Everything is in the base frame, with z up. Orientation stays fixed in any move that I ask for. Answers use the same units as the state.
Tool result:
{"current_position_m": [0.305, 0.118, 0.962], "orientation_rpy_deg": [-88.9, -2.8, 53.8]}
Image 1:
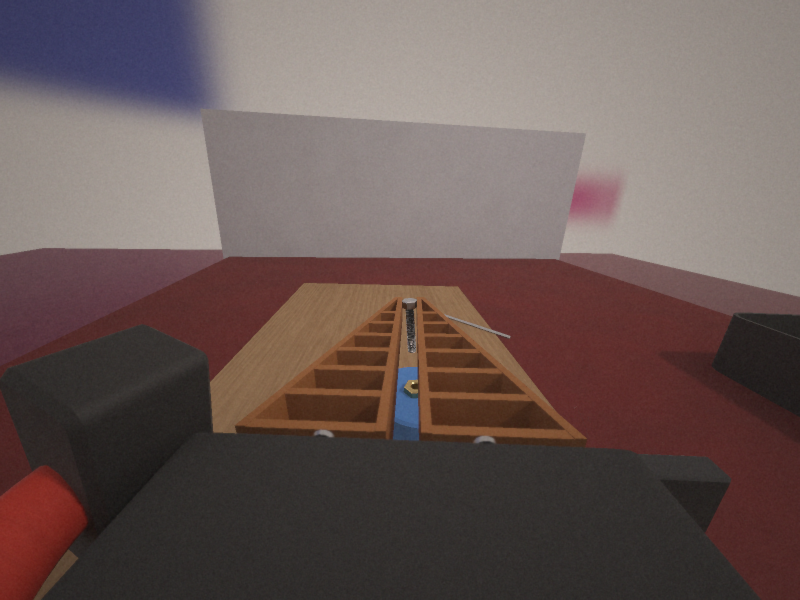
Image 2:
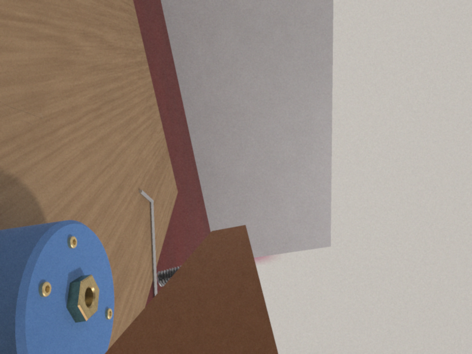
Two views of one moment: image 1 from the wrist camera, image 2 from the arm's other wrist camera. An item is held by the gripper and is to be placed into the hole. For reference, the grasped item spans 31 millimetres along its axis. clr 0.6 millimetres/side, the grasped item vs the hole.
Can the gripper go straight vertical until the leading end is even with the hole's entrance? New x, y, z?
[0.305, 0.118, 0.938]
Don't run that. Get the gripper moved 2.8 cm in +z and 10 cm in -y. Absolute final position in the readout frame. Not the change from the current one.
[0.305, 0.018, 0.990]
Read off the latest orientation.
[-88.9, -2.8, 53.8]
